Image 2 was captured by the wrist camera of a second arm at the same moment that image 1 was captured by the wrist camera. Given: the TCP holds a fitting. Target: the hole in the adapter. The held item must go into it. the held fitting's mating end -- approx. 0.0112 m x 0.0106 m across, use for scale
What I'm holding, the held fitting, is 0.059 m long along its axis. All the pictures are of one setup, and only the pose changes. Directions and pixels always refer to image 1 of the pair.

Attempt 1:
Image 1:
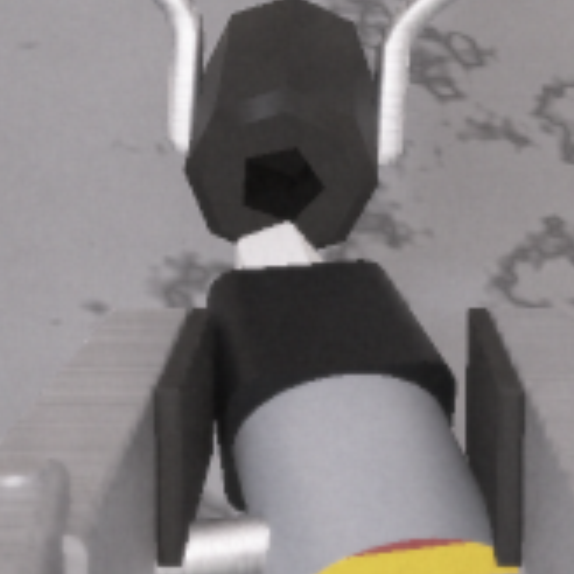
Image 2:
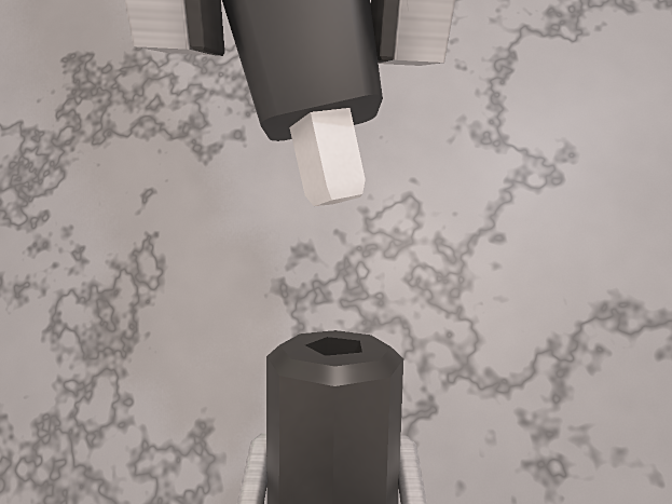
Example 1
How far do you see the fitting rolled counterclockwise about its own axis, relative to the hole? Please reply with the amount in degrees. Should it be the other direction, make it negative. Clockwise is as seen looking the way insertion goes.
1
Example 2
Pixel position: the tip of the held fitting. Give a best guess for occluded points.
x=272, y=255
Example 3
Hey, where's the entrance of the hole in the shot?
x=280, y=184
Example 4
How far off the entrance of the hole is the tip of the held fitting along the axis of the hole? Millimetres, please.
28.0 mm

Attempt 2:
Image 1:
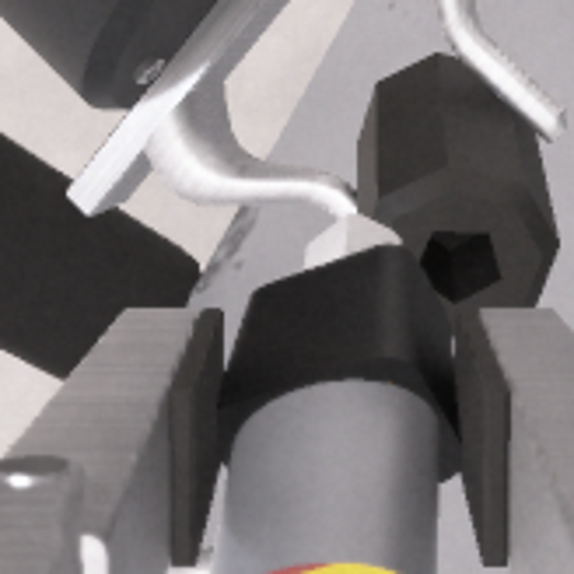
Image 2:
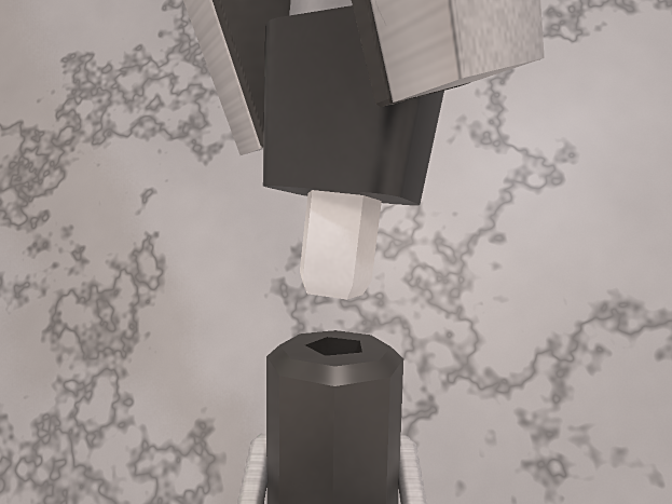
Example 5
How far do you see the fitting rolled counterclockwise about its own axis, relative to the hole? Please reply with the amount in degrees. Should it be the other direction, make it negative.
-27
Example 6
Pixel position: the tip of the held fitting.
x=357, y=243
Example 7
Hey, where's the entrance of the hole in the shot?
x=458, y=265
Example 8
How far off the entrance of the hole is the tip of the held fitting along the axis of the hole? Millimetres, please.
13.8 mm

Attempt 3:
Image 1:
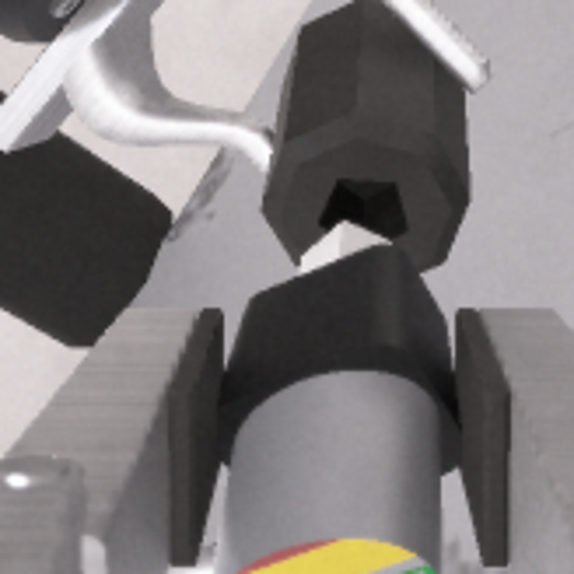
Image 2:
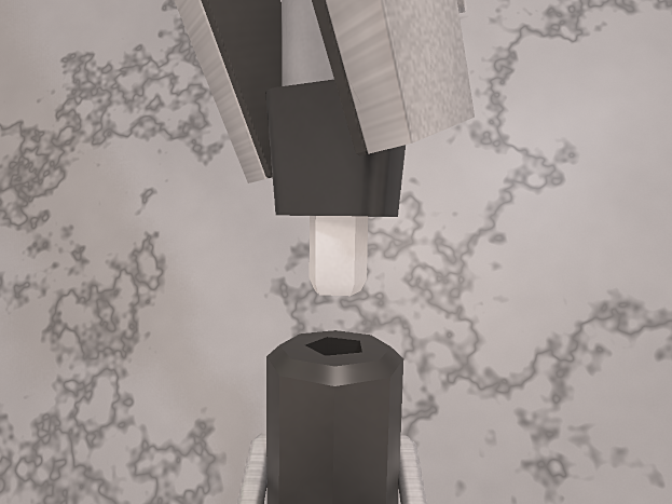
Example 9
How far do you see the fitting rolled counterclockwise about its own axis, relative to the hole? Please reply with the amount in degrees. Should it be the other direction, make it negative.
-23
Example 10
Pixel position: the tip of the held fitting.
x=350, y=254
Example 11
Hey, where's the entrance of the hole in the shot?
x=364, y=214
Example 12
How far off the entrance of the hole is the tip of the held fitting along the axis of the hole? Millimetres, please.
11.1 mm

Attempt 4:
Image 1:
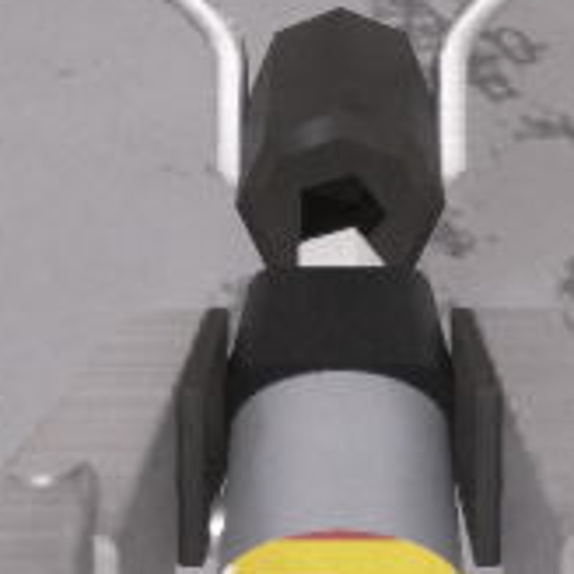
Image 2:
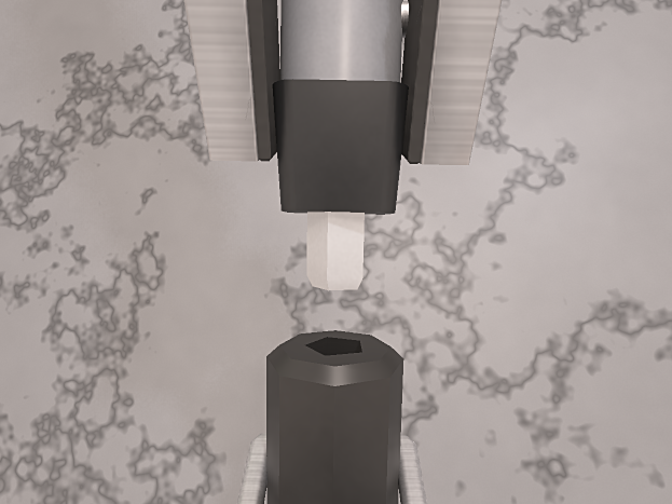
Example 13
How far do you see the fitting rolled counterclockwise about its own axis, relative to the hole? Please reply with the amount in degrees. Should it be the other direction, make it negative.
0
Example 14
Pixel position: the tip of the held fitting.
x=339, y=260
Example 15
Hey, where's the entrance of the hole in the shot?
x=339, y=214
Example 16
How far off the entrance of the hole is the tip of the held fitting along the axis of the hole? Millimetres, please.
11.8 mm

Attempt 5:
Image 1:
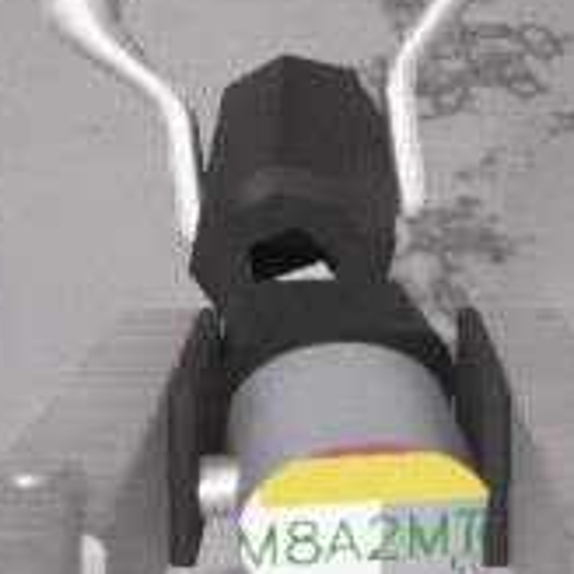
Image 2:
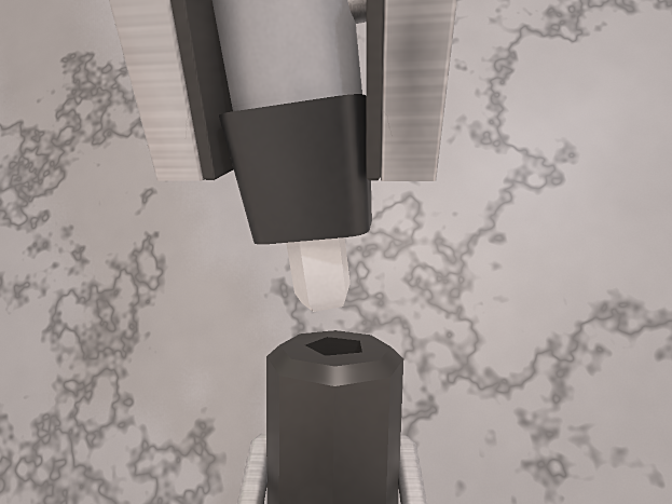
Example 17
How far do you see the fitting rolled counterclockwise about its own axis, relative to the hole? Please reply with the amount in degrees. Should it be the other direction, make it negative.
-8
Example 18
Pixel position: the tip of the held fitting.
x=306, y=301
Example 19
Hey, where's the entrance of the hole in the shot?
x=290, y=267
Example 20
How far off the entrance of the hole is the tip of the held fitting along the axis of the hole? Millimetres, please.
8.8 mm

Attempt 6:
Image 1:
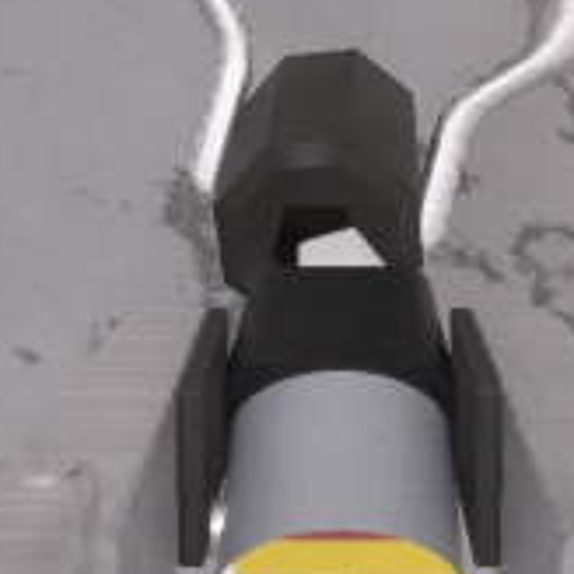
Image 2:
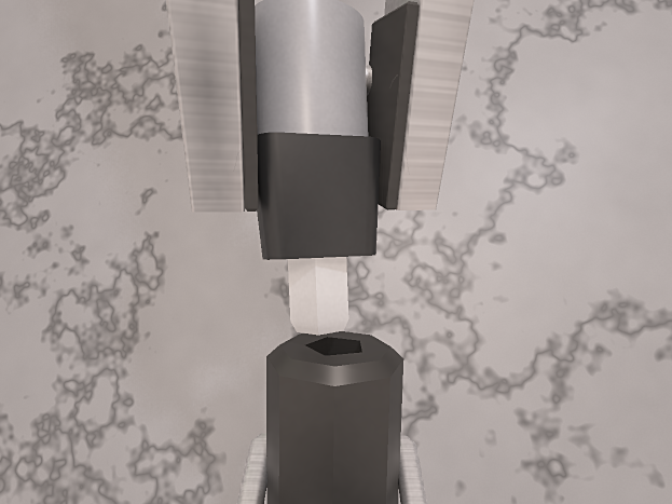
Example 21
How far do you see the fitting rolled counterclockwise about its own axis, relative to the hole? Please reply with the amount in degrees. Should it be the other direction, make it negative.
16
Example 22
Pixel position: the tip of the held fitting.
x=339, y=260
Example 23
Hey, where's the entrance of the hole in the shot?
x=316, y=244
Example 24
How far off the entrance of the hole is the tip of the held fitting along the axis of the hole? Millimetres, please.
3.2 mm
